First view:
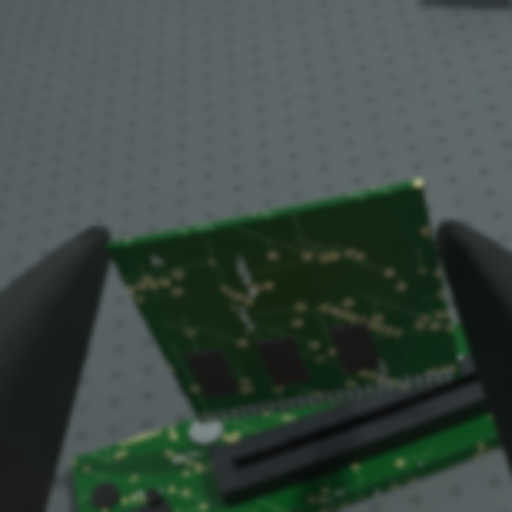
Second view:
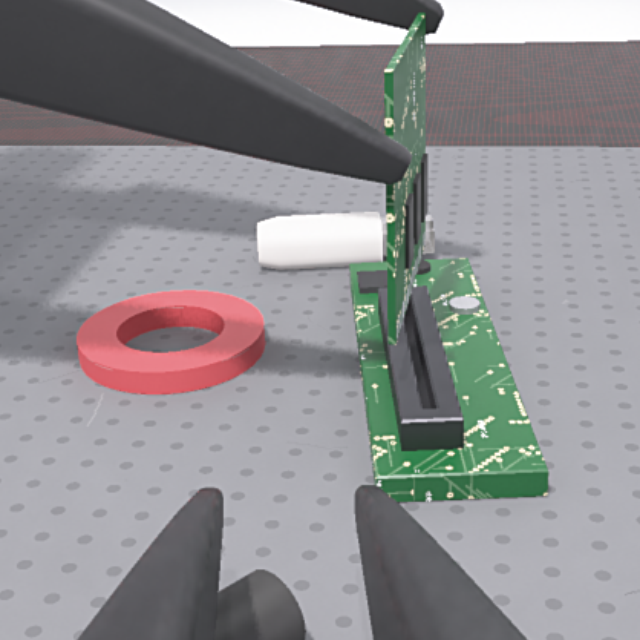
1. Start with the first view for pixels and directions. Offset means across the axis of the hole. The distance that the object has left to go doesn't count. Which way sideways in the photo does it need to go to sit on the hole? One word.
right

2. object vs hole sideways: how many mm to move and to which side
4.1 mm, right

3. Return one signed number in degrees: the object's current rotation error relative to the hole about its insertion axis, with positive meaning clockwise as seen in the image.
12

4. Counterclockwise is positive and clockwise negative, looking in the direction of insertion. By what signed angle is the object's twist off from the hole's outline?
-12°

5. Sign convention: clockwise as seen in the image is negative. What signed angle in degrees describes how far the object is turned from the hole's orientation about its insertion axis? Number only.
-12

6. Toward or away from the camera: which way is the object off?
Toward the camera

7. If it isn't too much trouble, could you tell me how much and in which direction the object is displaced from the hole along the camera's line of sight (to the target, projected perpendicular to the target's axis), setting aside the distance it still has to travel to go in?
1.2 mm toward the camera

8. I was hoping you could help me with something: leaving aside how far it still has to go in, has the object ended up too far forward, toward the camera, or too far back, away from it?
forward
